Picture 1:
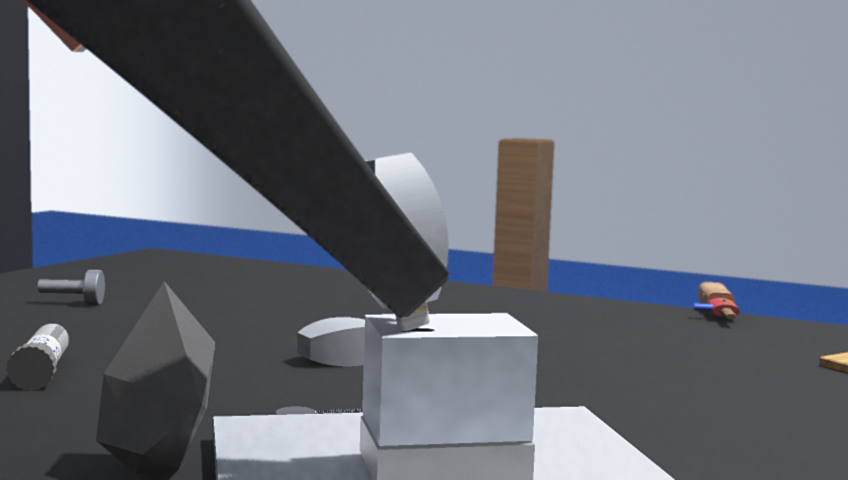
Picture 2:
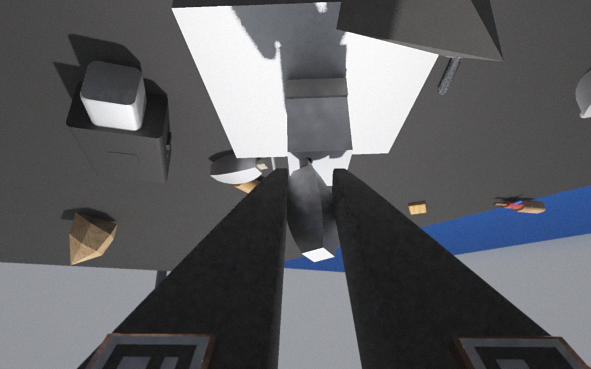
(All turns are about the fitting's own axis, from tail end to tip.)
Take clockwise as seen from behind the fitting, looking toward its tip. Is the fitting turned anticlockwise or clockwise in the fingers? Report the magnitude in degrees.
anticlockwise, 27°
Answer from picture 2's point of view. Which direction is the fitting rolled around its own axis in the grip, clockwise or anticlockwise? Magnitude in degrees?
anticlockwise, 27°
